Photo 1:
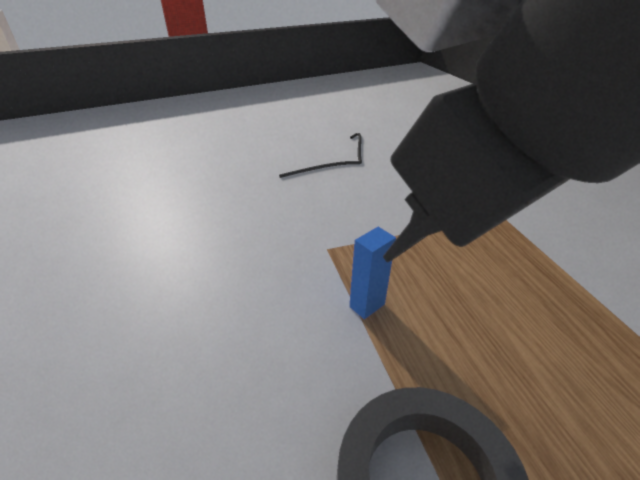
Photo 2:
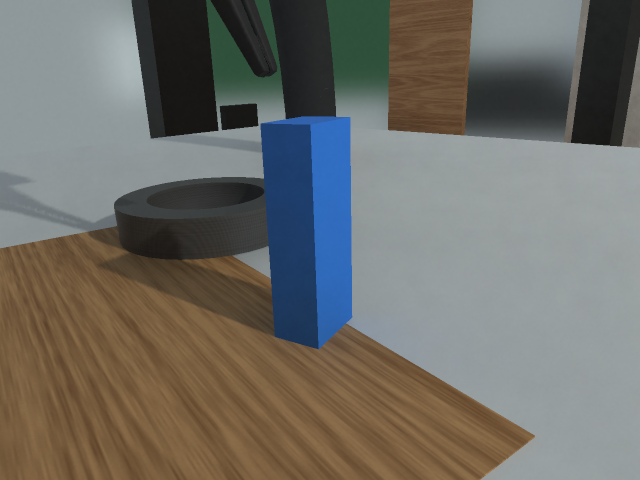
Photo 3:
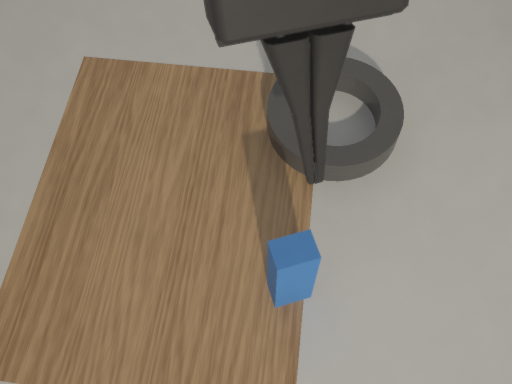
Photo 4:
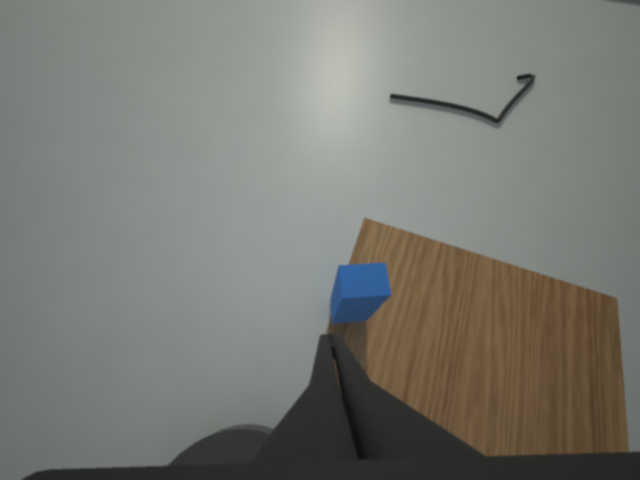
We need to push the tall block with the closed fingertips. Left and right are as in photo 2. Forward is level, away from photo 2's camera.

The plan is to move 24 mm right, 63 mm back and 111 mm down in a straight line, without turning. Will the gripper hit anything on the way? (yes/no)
yes
